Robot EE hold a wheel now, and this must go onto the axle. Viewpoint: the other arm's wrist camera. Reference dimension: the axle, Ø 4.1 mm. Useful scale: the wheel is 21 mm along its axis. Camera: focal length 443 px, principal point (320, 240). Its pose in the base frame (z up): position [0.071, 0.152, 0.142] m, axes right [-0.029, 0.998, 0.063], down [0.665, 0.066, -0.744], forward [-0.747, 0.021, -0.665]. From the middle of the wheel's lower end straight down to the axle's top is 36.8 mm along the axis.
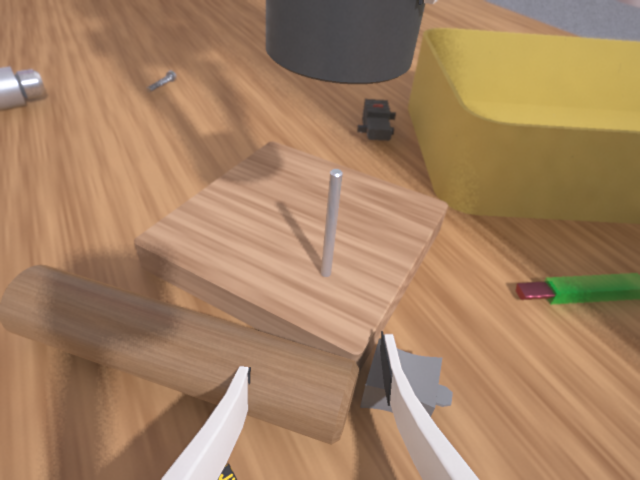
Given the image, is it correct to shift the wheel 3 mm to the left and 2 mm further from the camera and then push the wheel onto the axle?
No. That move goes the wrong way. Move the wheel 3 mm to the right and 2 mm further from the camera. Then guide it straight on.

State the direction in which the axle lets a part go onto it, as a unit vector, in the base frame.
[0.00, 0.00, -1.00]

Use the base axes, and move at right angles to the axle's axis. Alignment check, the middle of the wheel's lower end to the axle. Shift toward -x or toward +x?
-x

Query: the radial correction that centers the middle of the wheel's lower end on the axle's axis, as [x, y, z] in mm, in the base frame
[-2.3, 2.7, 0.0]
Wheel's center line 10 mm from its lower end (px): (343, 13)
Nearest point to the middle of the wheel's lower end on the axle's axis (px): (348, 52)
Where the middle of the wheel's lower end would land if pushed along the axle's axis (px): (327, 174)
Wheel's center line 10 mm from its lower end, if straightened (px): (342, 13)
